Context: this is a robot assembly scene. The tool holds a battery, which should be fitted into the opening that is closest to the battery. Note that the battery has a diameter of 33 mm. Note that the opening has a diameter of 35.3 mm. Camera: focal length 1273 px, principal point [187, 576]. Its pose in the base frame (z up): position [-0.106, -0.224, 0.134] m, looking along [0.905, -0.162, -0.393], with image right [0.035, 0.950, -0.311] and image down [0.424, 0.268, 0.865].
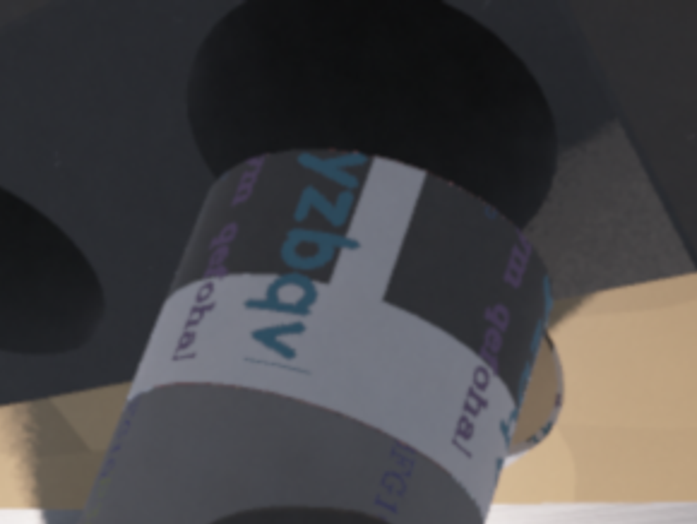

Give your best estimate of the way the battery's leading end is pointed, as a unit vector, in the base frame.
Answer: [-0.15, 0.03, -0.99]
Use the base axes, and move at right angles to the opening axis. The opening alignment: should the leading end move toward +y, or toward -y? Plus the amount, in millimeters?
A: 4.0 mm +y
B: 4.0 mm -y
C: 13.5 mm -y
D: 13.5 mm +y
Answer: B
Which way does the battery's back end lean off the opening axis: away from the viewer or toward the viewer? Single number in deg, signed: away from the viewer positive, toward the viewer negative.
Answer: 9
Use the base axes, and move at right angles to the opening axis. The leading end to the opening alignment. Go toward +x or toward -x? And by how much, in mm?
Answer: -x, 3.3 mm
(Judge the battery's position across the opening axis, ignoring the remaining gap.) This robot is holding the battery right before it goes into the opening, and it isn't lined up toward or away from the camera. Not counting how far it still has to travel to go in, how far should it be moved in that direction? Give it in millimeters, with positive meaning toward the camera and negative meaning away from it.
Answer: +2.7 mm
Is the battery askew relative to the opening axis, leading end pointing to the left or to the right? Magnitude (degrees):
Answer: right, 1°
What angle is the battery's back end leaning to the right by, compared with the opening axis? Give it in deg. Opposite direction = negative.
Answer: -1
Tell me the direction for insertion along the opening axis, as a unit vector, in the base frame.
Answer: [0.00, 0.00, -1.00]
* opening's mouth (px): [365, 141]
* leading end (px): [373, 264]
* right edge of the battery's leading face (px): [544, 322]
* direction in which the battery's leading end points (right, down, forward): [0.33, -0.91, 0.25]
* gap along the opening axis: 10.9 mm
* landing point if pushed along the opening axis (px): [403, 175]
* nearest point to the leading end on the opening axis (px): [334, 230]
